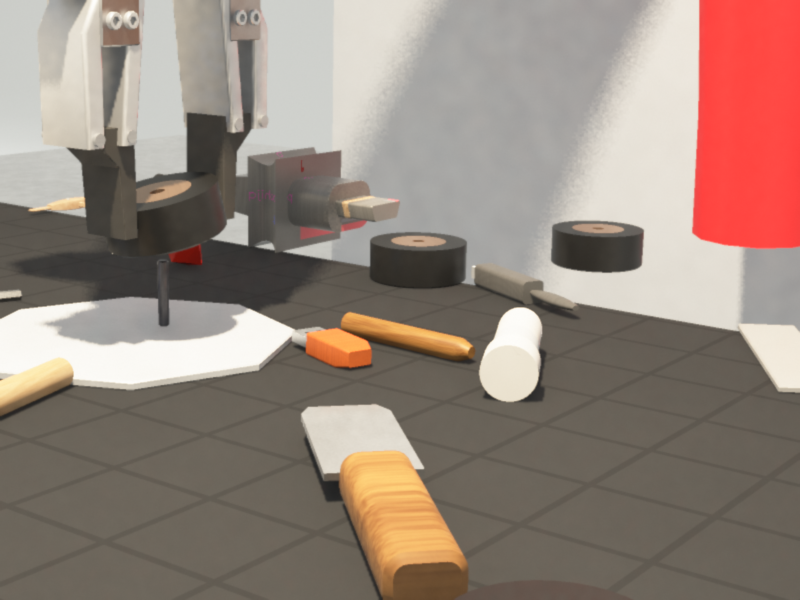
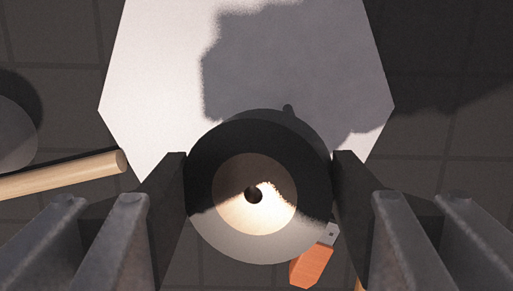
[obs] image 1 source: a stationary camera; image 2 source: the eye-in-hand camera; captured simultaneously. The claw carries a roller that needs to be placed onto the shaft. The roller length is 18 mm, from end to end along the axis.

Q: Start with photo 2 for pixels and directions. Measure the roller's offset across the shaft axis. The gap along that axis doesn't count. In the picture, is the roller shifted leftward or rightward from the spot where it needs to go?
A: It's shifted leftward.

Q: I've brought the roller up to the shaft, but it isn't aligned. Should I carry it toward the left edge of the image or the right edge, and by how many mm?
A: The right edge, 12.0 mm

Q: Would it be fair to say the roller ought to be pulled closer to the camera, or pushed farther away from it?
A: pulled

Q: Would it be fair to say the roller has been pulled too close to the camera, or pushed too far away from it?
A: pushed

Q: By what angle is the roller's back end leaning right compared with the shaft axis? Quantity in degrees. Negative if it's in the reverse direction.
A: -12

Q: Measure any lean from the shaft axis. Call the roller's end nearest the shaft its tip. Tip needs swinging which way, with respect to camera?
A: Toward the camera.

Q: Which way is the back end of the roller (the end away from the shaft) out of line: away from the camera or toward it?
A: Toward it
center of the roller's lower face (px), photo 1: (168, 236)
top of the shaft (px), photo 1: (162, 260)
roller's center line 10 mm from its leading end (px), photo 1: (162, 211)
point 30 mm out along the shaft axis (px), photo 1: (161, 183)
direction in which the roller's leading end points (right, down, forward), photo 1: [0.17, 0.92, 0.36]
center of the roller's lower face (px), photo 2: (265, 174)
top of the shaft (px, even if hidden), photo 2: (293, 126)
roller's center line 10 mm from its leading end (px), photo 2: (259, 185)
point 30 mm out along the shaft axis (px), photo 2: (303, 158)
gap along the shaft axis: 12.4 mm
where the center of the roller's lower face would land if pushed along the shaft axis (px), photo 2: (265, 160)
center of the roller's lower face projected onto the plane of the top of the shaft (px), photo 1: (169, 268)

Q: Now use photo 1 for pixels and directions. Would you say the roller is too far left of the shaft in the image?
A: No

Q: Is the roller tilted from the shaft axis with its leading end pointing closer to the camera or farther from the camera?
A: farther
